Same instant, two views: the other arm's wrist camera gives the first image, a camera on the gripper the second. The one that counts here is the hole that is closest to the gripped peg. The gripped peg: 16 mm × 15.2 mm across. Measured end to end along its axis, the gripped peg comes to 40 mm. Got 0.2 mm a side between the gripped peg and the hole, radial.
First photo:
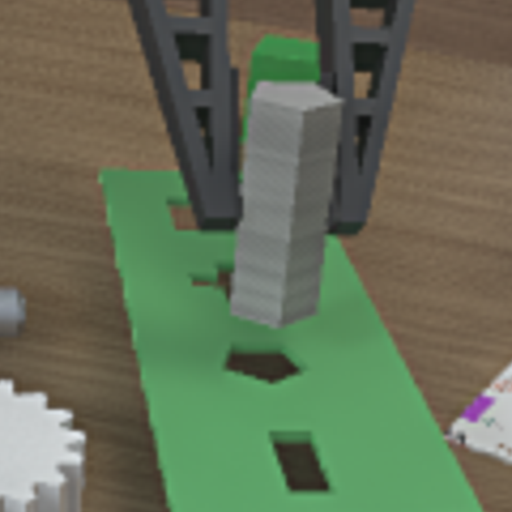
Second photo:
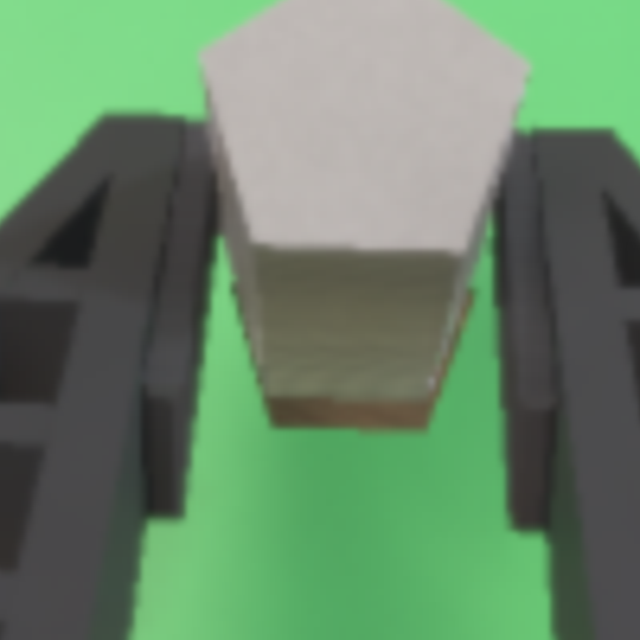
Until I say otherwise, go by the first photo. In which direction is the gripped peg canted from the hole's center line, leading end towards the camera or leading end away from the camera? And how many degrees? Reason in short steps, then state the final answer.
If it were straight, the gripped peg would be seen about 65° from end-on
It's seen about 65° from end-on
Its rear end leans 65 - 65 = 0°
Answer: 0°
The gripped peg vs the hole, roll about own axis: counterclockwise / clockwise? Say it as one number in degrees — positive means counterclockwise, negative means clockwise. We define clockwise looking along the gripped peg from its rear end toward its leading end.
0
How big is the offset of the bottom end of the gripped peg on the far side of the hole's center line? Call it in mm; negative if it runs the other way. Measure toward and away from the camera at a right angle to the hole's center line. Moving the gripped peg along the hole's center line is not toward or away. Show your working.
The first photo: leading end at x=271, y=307, hole at x=264, y=361
The second photo: leading end at x=350, y=291, hole at x=351, y=326
Let g be the gap along the axis, d the offset away from the first photo's camera, and s the offset to the right in the first photo
s ≈ 0.1 mm
In the first photo it looks 9.7 mm out along the axis: 0.89 g + 0.46 d = 9.7
In the second photo it looks 2.1 mm out along the axis: 0.21 g - 0.95 d + 0.22 s = 2.1
Solving: g = 10.8 mm, d = 0.2 mm
Answer: 0.2
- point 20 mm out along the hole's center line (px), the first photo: x=275, y=261
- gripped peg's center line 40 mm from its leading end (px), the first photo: x=294, y=95
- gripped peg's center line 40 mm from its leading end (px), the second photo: x=363, y=111
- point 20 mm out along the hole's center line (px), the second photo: x=354, y=255
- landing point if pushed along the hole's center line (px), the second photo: x=349, y=327
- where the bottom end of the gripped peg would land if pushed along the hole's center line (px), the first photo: x=264, y=361
